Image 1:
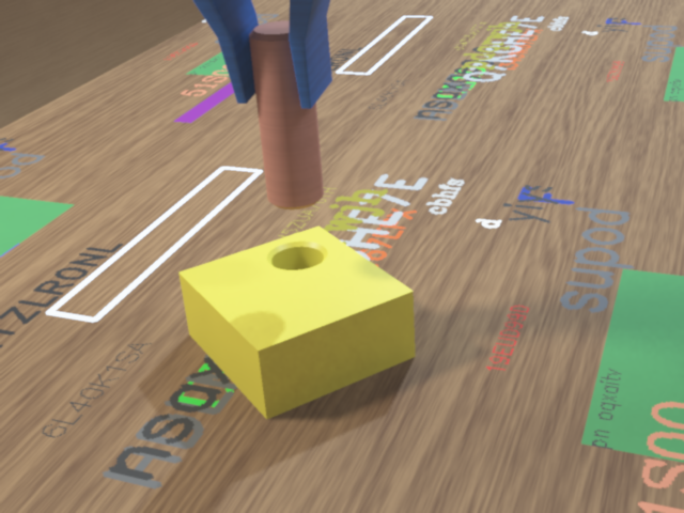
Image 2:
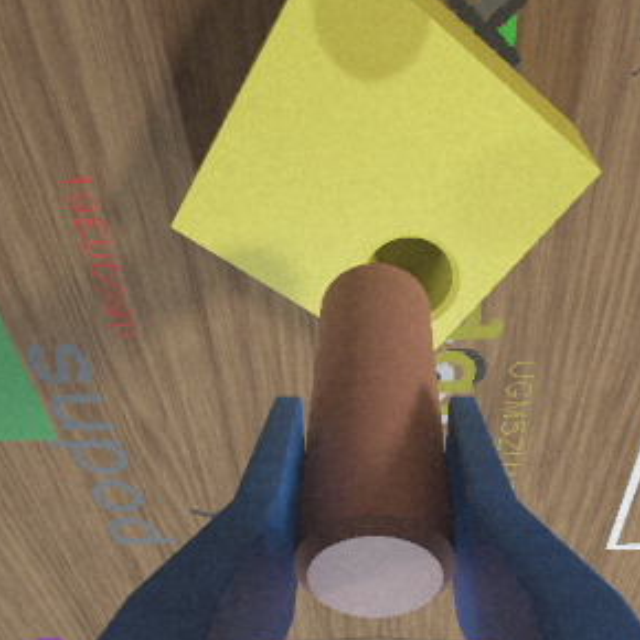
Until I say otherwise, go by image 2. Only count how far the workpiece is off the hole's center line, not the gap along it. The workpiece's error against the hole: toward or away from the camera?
Toward
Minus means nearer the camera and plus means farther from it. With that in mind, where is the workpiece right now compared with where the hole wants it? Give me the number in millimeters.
-12.8 mm
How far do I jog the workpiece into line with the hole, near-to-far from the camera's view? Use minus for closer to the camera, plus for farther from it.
+12.8 mm
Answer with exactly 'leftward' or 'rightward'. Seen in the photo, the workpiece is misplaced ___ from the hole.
leftward
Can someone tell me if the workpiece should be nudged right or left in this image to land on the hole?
It should be nudged right.
